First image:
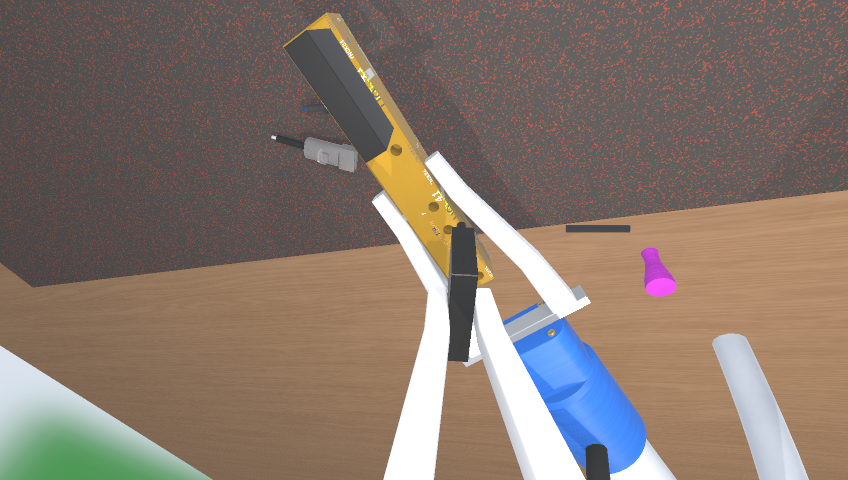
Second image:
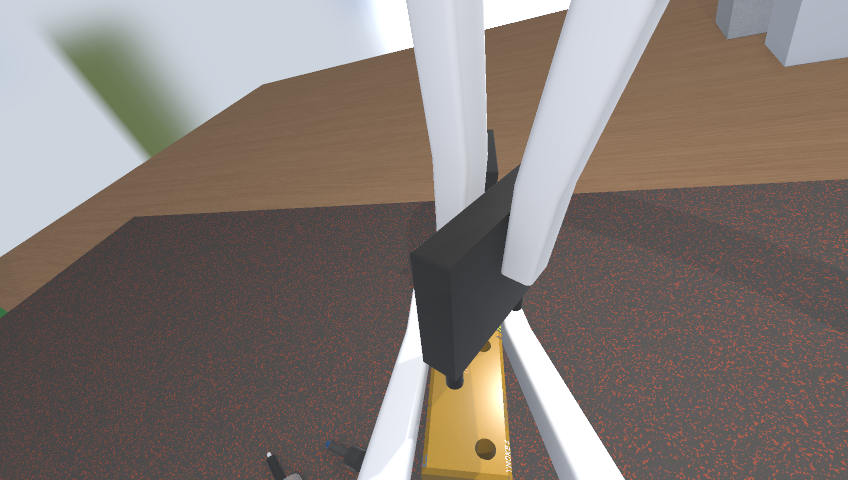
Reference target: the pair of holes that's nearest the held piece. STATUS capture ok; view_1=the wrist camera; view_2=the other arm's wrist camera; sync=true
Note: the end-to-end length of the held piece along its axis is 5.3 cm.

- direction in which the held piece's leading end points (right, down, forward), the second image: [0.08, 0.80, 0.59]

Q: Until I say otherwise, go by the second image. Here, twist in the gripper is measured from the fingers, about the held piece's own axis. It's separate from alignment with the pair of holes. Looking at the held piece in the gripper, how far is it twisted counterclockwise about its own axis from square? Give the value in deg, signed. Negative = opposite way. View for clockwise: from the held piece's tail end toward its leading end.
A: 0
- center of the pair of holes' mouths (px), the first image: (464, 253)

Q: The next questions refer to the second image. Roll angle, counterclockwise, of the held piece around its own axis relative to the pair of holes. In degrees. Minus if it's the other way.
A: -33

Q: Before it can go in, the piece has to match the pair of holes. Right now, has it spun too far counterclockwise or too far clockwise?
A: clockwise

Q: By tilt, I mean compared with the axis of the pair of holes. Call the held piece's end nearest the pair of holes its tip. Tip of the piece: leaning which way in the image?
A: Right

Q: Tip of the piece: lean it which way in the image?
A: Left
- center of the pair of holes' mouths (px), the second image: (483, 391)
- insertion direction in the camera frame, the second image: [0.01, 0.80, 0.60]
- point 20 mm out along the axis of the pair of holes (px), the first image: (467, 272)
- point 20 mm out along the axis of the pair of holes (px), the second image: (489, 353)
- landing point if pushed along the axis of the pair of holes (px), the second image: (483, 367)
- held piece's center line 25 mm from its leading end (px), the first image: (459, 283)
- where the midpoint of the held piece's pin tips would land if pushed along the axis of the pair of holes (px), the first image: (457, 242)

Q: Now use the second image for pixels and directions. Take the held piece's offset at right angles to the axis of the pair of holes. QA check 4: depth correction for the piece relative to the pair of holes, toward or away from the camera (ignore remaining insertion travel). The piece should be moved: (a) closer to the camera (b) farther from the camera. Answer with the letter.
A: a

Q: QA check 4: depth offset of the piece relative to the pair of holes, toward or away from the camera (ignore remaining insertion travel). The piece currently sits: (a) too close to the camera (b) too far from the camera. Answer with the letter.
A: b

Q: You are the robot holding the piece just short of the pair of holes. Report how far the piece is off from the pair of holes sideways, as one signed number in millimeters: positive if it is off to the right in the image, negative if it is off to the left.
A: -1.1 mm

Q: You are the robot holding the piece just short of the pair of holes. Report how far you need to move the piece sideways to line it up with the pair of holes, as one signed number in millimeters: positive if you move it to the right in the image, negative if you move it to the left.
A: +1.1 mm
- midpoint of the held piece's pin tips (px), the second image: (487, 341)
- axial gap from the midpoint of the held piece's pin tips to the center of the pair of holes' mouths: 14.6 mm
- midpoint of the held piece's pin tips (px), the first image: (458, 255)
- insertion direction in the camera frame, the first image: [0.01, -0.49, 0.87]
